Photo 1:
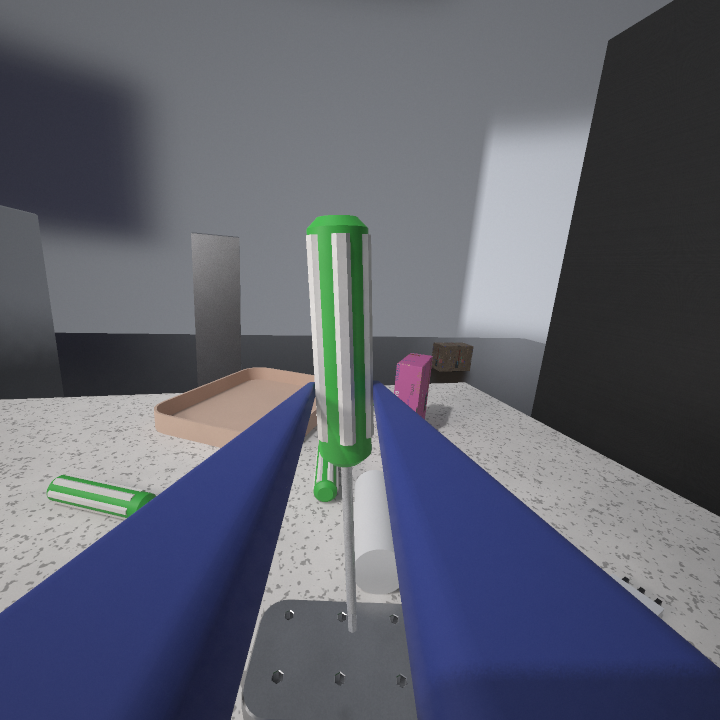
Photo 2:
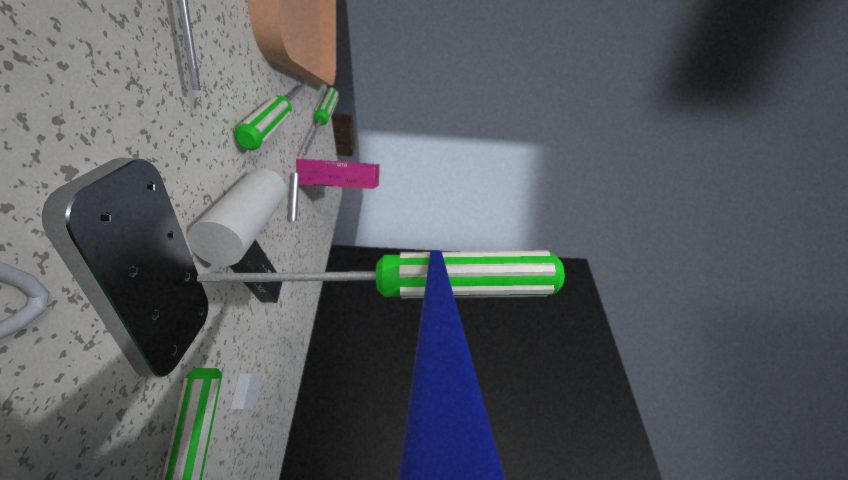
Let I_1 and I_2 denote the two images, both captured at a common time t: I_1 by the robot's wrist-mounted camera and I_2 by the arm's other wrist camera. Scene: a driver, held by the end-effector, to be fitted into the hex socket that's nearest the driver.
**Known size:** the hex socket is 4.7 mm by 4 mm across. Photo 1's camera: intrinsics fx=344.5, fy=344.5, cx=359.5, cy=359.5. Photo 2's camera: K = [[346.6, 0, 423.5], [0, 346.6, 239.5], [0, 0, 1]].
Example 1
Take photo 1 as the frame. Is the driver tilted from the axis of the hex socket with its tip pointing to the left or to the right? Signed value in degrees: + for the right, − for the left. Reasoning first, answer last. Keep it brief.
Tip at (352, 628)
50 mm back along its center line: (348, 524)
If it were straight, that would be at (361, 523)
The difference has a component of 12.7 px to the left
At about 2.72 px/mm, that's 12.7 / 2.72 = 4.7 mm
Its back end leans asin(4.7 / 50) = 5° that way, so its tip points to the right
Answer: 5

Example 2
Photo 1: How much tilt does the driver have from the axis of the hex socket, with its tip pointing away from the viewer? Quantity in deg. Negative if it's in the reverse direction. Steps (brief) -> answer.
If it were straight, the driver would be seen about 38° from end-on
It's seen about 37° from end-on
Its back end leans 38 - 37 = 1° toward the viewer, so its tip points away from the viewer
Answer: 1

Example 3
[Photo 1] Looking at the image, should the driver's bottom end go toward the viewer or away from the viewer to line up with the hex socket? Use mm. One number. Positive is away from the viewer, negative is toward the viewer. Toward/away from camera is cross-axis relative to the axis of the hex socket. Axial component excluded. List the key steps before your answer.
Photo 1: tip at (352, 628), hex socket at (339, 678)
Photo 2: tip at (199, 278), hex socket at (133, 271)
Let g be the gap along the axis, d the offset away from photo 1's camera, and s the offset to the right in photo 1
s ≈ 3.5 mm
In photo 1 it looks 15.1 mm out along the axis: 0.55 g + 0.84 d - 0.01 s = 15.1
In photo 2 it looks 22.1 mm out along the axis: 0.81 g + 0.47 d + 0.37 s = 22.1
Solving: g = 24.6 mm, d = 1.9 mm
Answer: -1.9

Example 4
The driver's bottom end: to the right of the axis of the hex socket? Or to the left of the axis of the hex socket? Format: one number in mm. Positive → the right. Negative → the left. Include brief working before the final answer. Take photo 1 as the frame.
Tip at (352, 628), hex socket at (339, 678)
Gap along the axis ≈ 24.8 mm
Pushed straight in, it lands at (348, 674)
Its miss has a component of 8.4 px to the right
Scale that way ≈ 2.39 px/mm
Offset = 8.4 / 2.39 = 3.5 mm
Answer: 3.5
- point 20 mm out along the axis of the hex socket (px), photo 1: (342, 641)
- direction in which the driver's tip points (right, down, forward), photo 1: [0.02, 0.97, 0.26]
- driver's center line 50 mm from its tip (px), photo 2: (314, 276)
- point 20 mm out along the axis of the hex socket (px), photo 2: (182, 273)
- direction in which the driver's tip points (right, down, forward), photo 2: [-1.00, 0.01, 0.01]
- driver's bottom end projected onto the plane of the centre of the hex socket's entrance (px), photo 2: (139, 275)
